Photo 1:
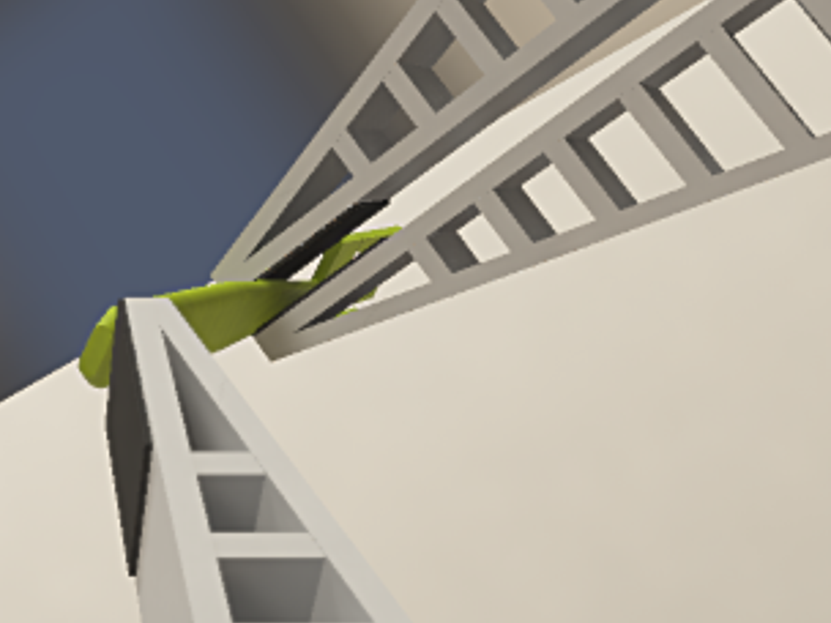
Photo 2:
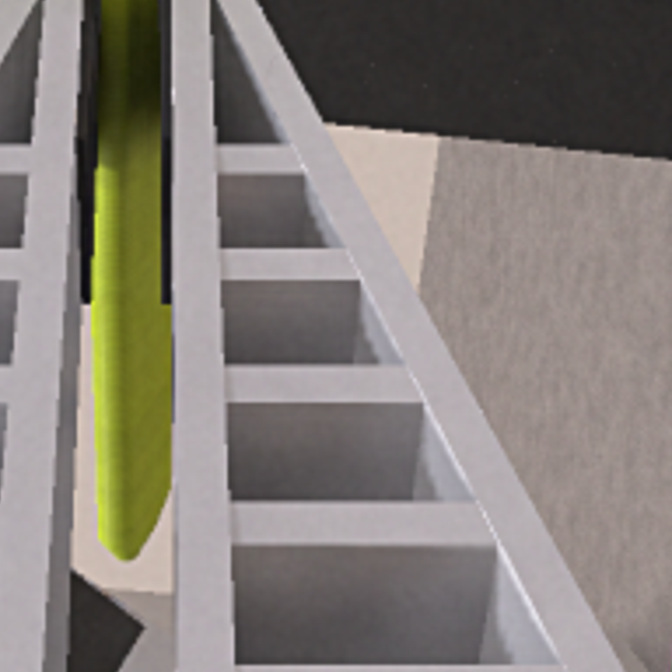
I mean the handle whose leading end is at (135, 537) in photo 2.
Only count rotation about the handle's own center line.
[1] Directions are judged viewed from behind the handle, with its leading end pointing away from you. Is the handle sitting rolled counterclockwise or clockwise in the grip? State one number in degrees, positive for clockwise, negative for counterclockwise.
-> +27

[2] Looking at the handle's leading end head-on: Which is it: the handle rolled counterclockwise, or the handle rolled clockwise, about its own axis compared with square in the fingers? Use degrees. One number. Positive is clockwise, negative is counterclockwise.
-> -27

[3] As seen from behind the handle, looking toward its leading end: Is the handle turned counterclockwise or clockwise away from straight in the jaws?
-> Clockwise
